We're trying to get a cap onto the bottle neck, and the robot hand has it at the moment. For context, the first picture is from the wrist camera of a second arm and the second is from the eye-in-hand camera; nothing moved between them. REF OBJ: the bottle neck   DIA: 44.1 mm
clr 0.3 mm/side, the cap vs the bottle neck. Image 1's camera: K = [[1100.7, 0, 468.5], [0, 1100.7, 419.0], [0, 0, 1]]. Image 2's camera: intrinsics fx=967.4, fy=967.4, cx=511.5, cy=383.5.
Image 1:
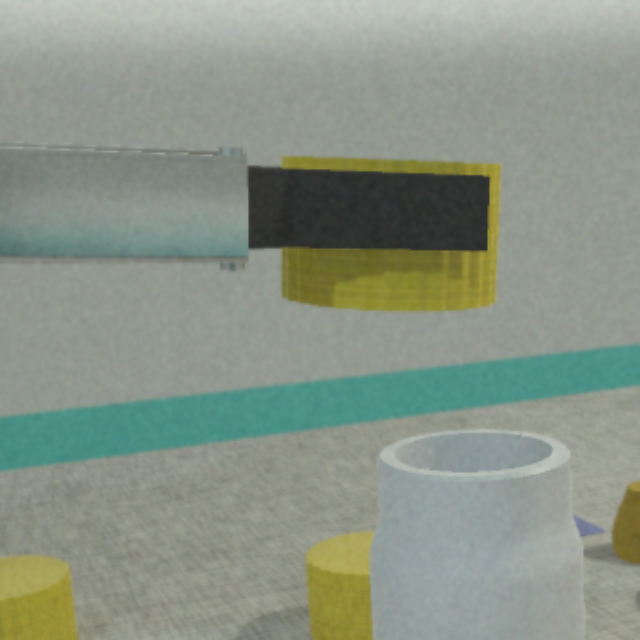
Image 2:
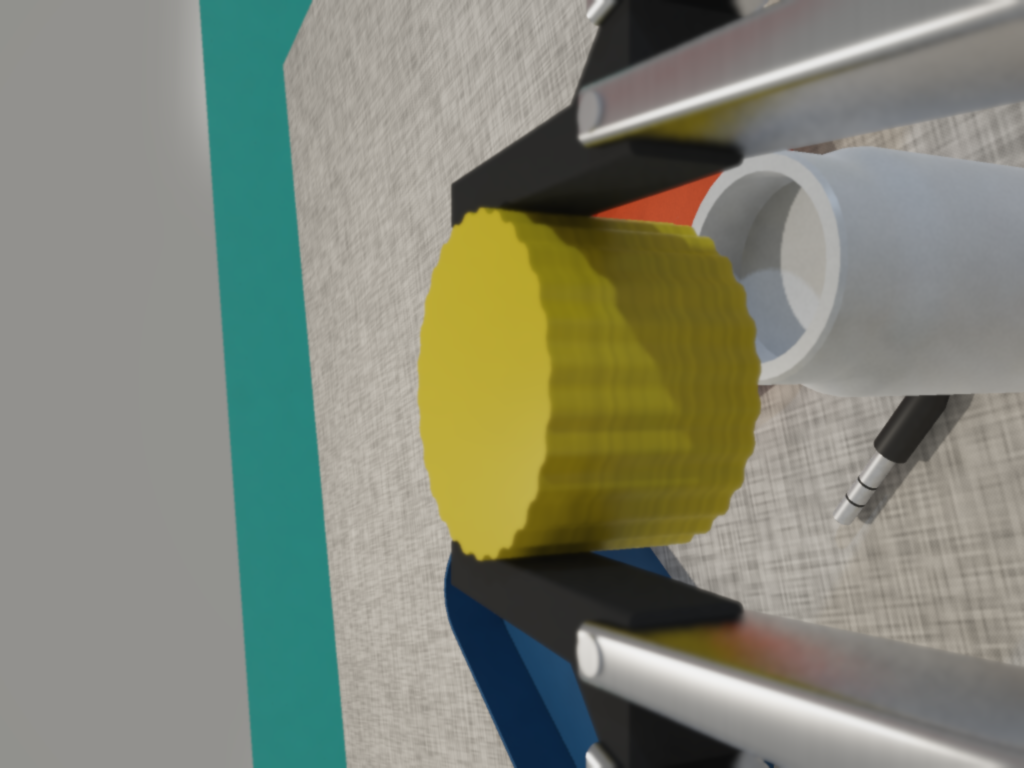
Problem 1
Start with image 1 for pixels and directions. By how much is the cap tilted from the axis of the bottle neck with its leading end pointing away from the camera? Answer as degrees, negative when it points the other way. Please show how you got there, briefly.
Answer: If it were straight, the cap would be seen about 84° from end-on
It's seen about 83° from end-on
Its tail end leans 84 - 83 = 1° towards the camera, so its leading end points away from the camera
Final answer: 1
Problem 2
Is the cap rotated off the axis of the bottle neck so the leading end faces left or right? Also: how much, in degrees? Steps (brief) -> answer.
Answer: Leading end at (389, 297)
30 mm back along its center line: (392, 167)
If it were straight, that would be at (383, 167)
The difference has a component of 8.5 px right
At about 4.34 px/mm, that's 8.5 / 4.34 = 2.0 mm
Its tail end leans asin(2.0 / 30) = 4° that way, so its leading end points left
Final answer: left, 4°
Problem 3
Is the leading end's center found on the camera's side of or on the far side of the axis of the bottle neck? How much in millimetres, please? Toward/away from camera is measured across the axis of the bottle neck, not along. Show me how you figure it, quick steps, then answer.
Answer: Image 1: leading end at (389, 297), bottle neck at (473, 451)
Image 2: leading end at (658, 384), bottle neck at (753, 268)
Let g be the gap along the axis, d the offset away from image 1's camera, and s the offset to the right in image 1
s ≈ -18.1 mm
In image 1 it looks 36.8 mm out along the axis: 0.97 g + 0.25 d + 0.01 s = 36.8
In image 2 it looks 19.0 mm across the axis (down is positive): 1.0 d - 0.02 s = 19.0
Solving: g = 33.3 mm, d = 18.6 mm
Final answer: far side, 18.6 mm
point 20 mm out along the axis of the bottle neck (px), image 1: (470, 364)
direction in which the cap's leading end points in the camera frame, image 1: [-0.04, 0.97, 0.22]
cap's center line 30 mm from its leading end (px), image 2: (484, 384)
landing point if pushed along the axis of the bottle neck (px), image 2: (814, 381)
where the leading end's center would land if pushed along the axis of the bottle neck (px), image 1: (395, 434)
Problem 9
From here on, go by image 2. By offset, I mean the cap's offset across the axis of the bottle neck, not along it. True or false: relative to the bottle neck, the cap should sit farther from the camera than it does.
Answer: True
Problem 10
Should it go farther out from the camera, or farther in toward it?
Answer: Farther out from the camera, 16.4 mm.
